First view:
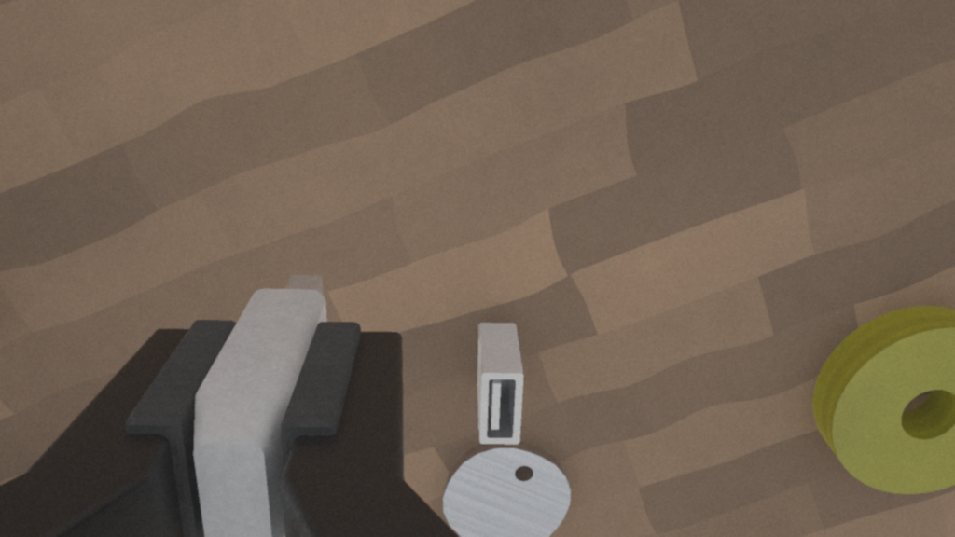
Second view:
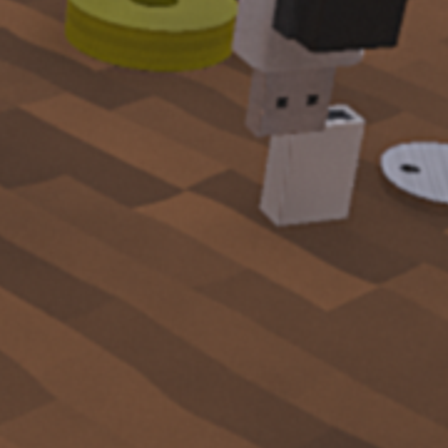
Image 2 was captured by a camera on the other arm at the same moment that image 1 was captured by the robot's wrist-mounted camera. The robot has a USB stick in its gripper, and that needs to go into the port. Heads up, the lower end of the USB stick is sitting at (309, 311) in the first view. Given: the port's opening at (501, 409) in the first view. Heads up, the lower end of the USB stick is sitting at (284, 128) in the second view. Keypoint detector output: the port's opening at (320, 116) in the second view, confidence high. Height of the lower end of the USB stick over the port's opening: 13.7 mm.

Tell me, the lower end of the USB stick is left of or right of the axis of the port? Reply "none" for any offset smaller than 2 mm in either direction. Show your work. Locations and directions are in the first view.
Leading end at (309, 311), port at (501, 409)
Gap along the axis ≈ 13.7 mm
Pushed straight in, it lands at (323, 274)
Its miss has a component of 190.1 px left
Scale that way ≈ 5.86 px/mm
Offset = 190.1 / 5.86 = 32.4 mm
Final answer: left
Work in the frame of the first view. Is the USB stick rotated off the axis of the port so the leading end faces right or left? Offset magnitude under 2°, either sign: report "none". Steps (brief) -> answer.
Leading end at (309, 311)
30 mm back along its center line: (262, 428)
If it were straight, that would be at (262, 428)
The difference has a component of 0.0 px left
At about 8.99 px/mm, that's 0.0 / 8.99 = 0.0 mm
Its tail end leans asin(0.0 / 30) = 0° that way
Final answer: none
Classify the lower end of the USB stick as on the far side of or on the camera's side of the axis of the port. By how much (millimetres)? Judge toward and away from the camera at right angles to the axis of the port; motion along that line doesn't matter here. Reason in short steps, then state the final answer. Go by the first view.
The first view: leading end at (309, 311), port at (501, 409)
The second view: leading end at (284, 128), port at (320, 116)
Let g be the gap along the axis, d the offset away from the first view's camera, and s the offset to the right in the first view
s ≈ -32.4 mm
In the first view it looks -16.6 mm out along the axis: 0.55 g + 0.82 d + 0.17 s = -16.6
In the second view it looks -2.7 mm out along the axis: 0.92 g + 0.18 d + 0.35 s = -2.7
Solving: g = 13.9 mm, d = -22.8 mm
Final answer: camera's side, 22.8 mm
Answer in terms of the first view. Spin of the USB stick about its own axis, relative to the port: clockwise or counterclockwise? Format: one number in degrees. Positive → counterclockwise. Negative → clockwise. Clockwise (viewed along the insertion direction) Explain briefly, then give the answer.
Across its leading end, its midline runs from (293, 311) to (324, 311)
Matched to the port, that would run from (293, 311) to (324, 311)
So it's rolled about 0°
Final answer: 0
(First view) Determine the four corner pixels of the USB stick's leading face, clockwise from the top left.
(291, 274), (322, 274), (326, 347), (296, 347)
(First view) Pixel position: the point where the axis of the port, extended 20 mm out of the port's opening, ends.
(507, 480)
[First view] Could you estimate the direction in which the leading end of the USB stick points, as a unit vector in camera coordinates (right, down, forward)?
[-0.02, -0.39, 0.92]
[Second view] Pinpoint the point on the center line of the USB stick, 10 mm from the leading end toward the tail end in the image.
(294, 69)
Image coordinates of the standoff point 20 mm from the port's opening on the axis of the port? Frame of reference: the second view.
(338, 11)
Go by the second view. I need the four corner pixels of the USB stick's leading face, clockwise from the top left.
(244, 126), (311, 119), (325, 131), (257, 138)
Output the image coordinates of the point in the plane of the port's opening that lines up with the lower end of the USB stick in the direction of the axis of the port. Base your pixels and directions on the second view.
(272, 207)
